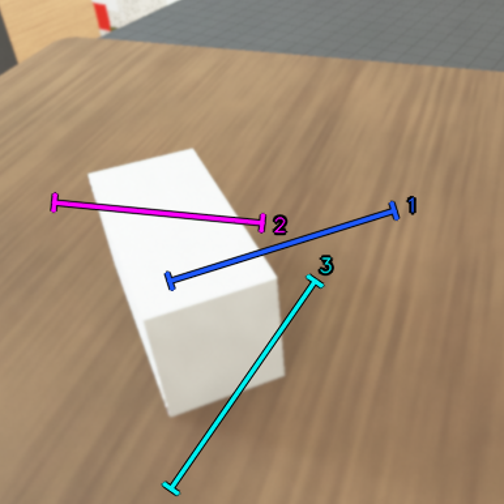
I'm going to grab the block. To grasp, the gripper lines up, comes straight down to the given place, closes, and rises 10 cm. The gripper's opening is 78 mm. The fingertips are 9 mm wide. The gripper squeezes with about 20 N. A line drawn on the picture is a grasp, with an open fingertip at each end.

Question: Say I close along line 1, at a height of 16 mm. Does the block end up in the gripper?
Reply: No.
